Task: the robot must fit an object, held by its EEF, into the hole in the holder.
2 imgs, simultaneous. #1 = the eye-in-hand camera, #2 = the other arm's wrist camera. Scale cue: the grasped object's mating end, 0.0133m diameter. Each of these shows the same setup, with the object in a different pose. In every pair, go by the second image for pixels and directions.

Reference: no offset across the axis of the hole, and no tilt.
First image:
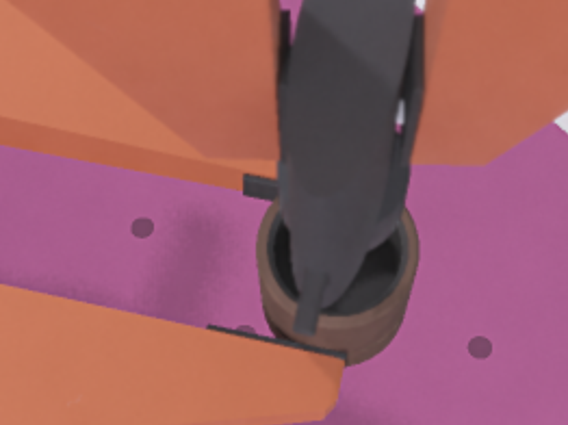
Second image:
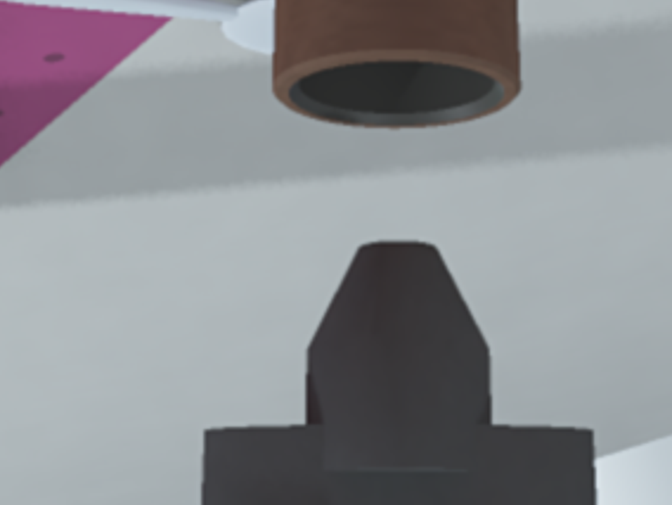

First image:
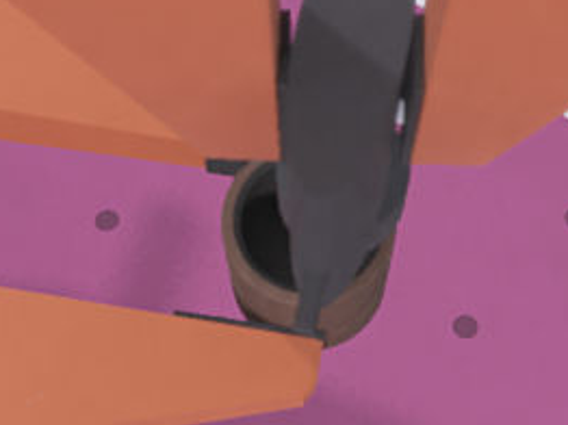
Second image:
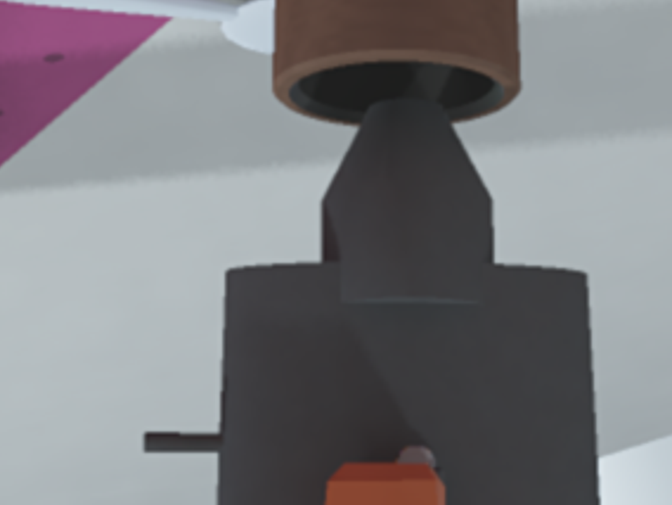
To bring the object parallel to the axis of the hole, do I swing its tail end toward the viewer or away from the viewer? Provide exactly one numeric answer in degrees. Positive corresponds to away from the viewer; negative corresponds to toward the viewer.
0
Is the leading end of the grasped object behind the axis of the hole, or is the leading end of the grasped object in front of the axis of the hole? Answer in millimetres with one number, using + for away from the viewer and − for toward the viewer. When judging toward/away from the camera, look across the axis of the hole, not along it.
3.3
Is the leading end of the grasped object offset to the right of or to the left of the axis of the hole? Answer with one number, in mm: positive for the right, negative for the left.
0.7

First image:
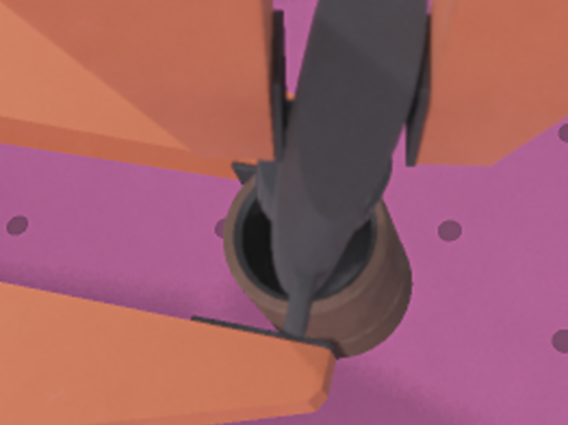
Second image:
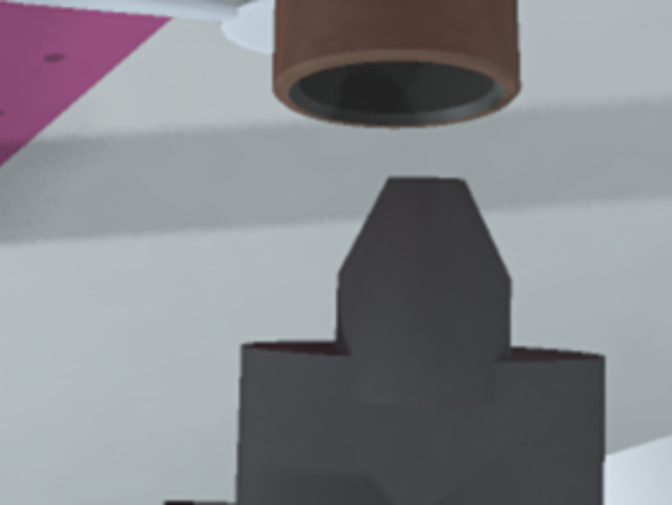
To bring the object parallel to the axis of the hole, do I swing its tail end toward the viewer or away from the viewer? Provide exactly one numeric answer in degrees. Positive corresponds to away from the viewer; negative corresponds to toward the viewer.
-16
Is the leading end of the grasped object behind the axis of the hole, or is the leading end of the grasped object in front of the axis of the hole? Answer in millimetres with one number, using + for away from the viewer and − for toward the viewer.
1.6
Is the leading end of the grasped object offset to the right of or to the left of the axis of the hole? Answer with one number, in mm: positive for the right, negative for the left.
2.3

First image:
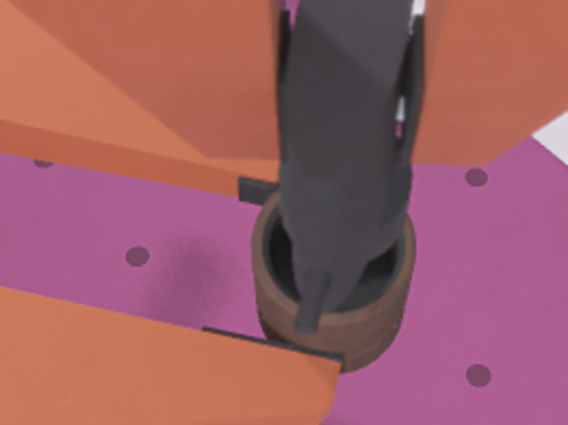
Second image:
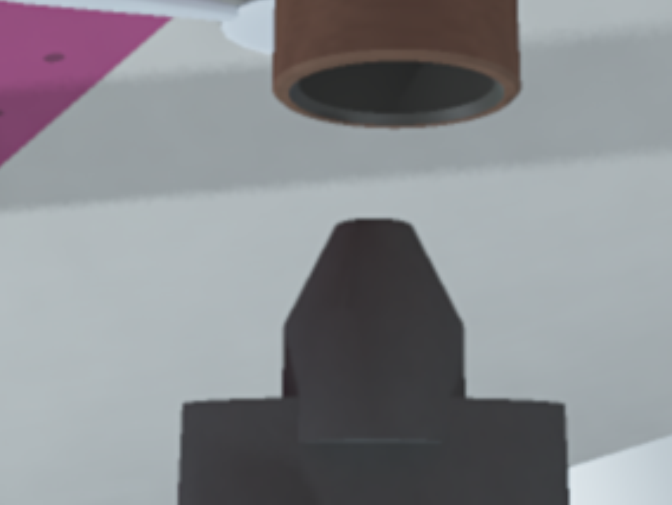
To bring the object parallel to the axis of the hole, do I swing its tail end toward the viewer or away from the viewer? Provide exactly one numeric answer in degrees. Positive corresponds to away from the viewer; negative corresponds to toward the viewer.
0
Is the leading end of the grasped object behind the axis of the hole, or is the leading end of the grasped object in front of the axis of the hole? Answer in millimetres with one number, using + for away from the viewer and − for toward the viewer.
1.1
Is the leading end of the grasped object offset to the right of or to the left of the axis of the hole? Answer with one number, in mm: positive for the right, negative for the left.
-1.8

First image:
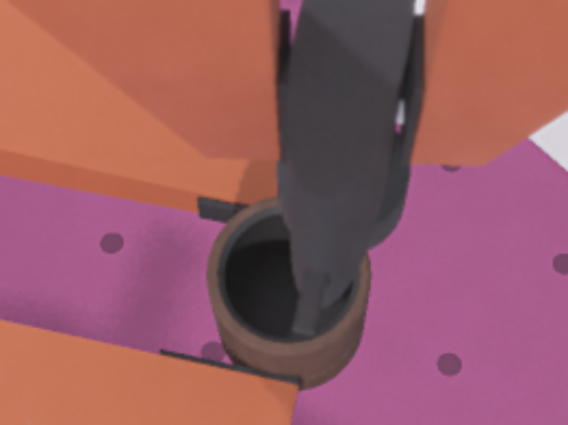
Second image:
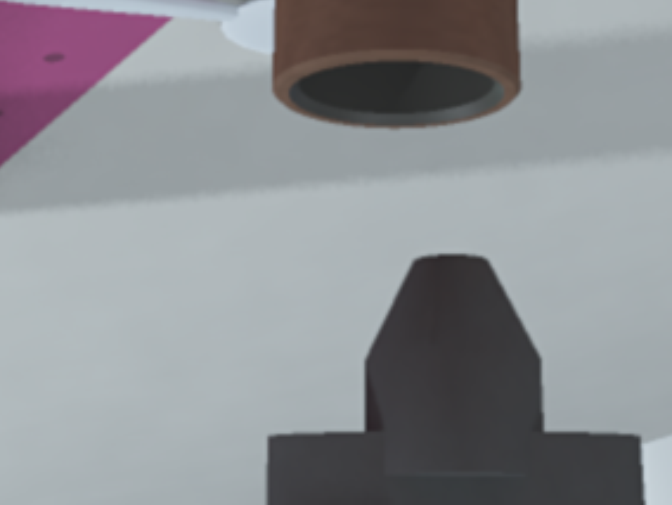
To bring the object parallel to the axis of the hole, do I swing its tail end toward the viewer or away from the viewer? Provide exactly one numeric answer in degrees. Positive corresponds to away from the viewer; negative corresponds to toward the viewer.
0
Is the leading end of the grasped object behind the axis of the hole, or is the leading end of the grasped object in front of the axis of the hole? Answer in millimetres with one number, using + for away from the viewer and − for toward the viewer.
5.1
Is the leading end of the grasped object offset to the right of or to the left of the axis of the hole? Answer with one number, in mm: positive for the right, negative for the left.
4.0
